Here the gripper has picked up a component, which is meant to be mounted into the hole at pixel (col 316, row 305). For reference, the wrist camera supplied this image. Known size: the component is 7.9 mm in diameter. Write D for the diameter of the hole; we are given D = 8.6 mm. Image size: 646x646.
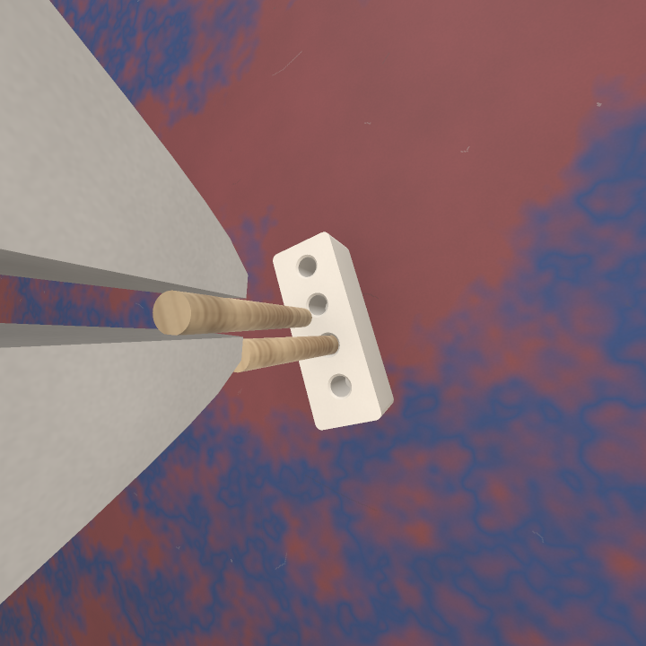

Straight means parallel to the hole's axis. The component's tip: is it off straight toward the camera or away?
Away, by 10°.
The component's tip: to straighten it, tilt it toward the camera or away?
Toward, by 10°.
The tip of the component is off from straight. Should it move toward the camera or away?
toward
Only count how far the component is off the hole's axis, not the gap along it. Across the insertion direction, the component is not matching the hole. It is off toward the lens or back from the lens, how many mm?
Back from the lens, 4.5 mm.
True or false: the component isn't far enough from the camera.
False
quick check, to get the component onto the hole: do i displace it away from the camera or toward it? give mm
toward the camera, 4.5 mm
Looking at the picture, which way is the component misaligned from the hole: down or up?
Down
